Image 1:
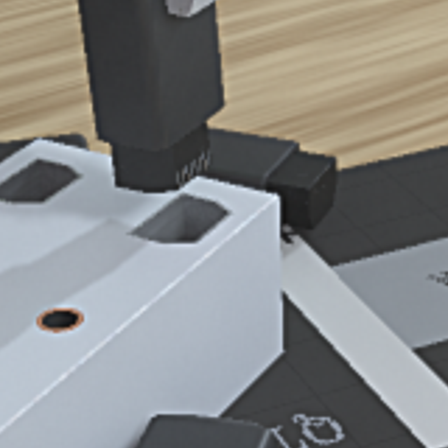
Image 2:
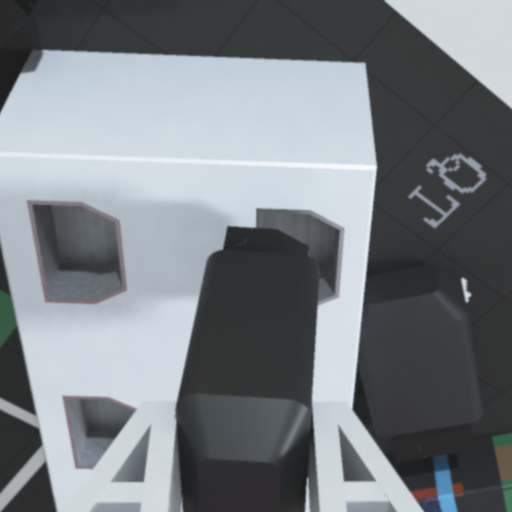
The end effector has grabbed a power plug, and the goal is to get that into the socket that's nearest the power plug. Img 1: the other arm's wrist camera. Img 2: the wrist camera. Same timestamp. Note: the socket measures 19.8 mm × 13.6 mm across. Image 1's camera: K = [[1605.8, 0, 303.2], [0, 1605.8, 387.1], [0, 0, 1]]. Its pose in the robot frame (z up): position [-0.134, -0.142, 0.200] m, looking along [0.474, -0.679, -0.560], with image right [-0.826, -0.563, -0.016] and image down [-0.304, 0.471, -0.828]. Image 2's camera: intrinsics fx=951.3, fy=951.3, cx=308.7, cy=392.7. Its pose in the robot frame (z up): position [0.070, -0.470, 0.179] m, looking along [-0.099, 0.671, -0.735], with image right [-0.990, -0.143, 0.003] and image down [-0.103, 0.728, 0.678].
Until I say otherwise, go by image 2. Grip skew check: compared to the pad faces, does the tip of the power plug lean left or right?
Right
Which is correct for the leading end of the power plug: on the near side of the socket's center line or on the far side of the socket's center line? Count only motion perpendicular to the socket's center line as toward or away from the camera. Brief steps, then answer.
Image 2: tip at (268, 277), socket at (298, 262)
Image 1: tip at (167, 173), socket at (184, 220)
Let g be the gap along the axis, d the offset away from image 2's camera, and s the offset to the right in image 2
s ≈ -5.2 mm
In image 2 it looks 2.5 mm out along the axis: 0.57 g + 0.82 d + 0.02 s = 2.5
In image 1 it looks 9.9 mm out along the axis: 0.88 g - 0.39 d - 0.26 s = 9.9
Solving: g = 8.5 mm, d = -2.7 mm
So: Near side
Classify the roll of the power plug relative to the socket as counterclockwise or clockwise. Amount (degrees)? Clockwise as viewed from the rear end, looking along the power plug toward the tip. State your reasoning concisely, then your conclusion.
Across its tip, its midline runs from (228, 274) to (307, 279)
Matched to the socket, that would run from (228, 274) to (307, 279)
So it's rolled about 0°
So: 0°
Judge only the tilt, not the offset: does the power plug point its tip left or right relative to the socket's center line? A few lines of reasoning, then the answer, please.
Tip at (268, 277)
30 mm back along its center line: (252, 399)
If it were straight, that would be at (262, 399)
The difference has a component of 9.8 px left
At about 6.93 px/mm, that's 9.8 / 6.93 = 1.4 mm
Its rear end leans asin(1.4 / 30) = 3° that way, so its tip points right
So: Right
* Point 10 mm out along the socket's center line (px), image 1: (181, 177)
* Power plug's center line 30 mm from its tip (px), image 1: (152, 36)
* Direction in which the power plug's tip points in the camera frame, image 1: [0.06, 0.84, 0.54]
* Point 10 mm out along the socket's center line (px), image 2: (298, 296)
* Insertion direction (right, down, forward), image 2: [0.00, -0.68, 0.73]
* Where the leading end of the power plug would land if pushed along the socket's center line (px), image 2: (269, 248)
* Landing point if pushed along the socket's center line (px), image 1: (170, 209)
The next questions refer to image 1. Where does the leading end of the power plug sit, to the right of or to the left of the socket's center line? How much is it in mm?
Left, 2.8 mm
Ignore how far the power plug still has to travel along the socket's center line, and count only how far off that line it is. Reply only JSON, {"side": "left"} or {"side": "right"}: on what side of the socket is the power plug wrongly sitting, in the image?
{"side": "left"}
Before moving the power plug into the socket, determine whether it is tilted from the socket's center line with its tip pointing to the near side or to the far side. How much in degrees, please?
Near side, 1°
